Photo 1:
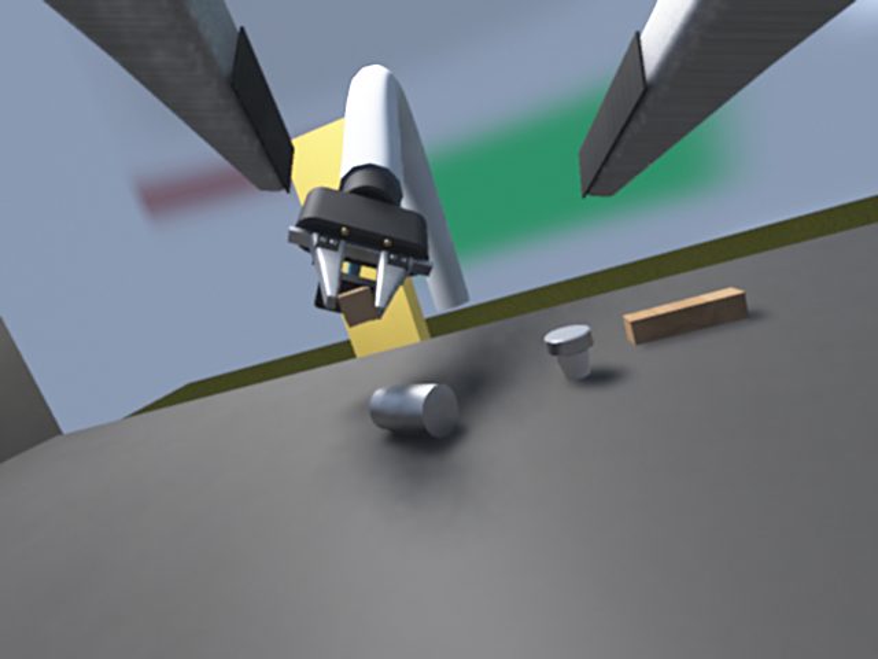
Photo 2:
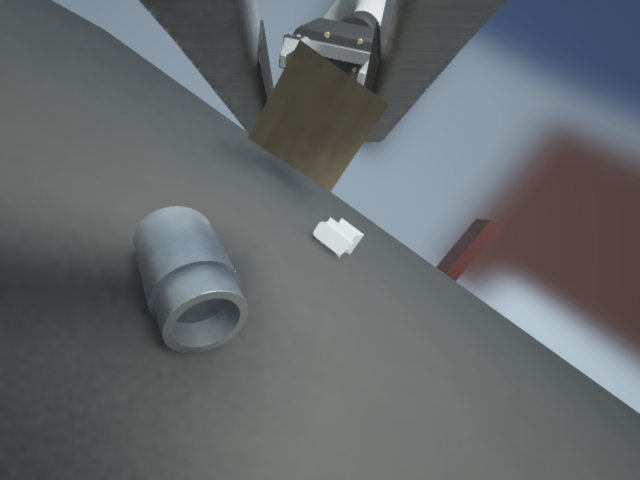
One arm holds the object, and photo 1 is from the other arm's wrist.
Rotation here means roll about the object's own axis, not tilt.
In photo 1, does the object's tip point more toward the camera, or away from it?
Toward

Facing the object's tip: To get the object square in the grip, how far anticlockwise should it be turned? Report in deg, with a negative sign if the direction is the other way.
-32

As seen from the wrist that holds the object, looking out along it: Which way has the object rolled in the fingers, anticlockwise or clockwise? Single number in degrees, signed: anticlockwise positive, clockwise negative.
-32

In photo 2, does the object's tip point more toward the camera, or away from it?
Away
